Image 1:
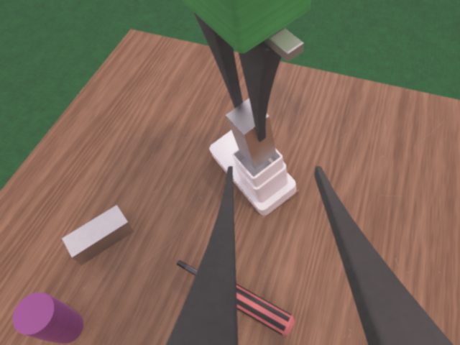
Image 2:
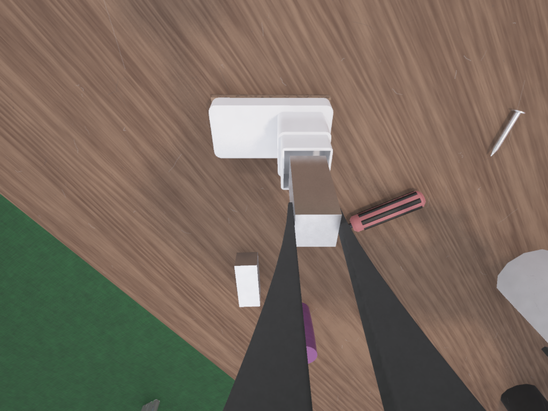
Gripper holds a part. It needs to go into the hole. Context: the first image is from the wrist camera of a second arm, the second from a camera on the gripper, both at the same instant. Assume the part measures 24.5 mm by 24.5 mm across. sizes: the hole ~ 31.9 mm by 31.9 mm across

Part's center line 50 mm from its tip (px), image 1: [249, 123]
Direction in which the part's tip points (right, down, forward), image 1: [0.20, 0.42, 0.88]
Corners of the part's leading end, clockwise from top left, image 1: [239, 151], [259, 136], [276, 153], [255, 169]
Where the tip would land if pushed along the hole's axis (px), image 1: [258, 154]

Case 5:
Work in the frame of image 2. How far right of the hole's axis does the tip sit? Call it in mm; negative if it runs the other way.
+0.3
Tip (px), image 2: [306, 170]
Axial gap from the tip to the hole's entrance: 3.6 mm
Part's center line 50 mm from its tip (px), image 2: [314, 218]
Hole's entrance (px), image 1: [256, 155]
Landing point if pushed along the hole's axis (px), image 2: [306, 168]
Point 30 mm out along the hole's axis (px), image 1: [251, 139]
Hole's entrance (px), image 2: [305, 170]

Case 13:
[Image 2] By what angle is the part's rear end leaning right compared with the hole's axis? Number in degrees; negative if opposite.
0.0

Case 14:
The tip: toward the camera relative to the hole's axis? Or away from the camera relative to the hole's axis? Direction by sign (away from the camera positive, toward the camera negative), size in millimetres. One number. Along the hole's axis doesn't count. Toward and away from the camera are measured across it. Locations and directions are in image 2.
-1.7

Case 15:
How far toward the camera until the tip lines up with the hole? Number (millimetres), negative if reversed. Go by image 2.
-1.7
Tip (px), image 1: [257, 152]
